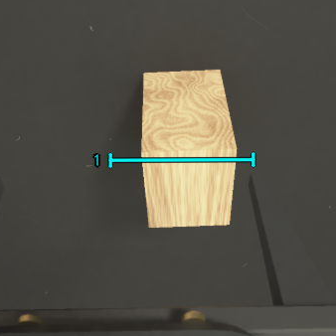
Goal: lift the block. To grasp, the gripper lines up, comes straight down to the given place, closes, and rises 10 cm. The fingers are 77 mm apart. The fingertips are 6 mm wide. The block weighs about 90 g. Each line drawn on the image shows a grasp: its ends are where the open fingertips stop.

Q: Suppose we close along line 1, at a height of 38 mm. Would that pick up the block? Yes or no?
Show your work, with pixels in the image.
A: Open fingertips: (110, 160) and (253, 159)
Way in: clear.
The fingers overlap it by 26 mm from their tips.
Width at the pads: 42 mm
Once gripped, the pads press on it head-on.
Weight: about 90 g
Center of mass: (185, 146), 4 mm horizontally from the middle of where it's gripped
The pads can hold that.
Answer: Yes
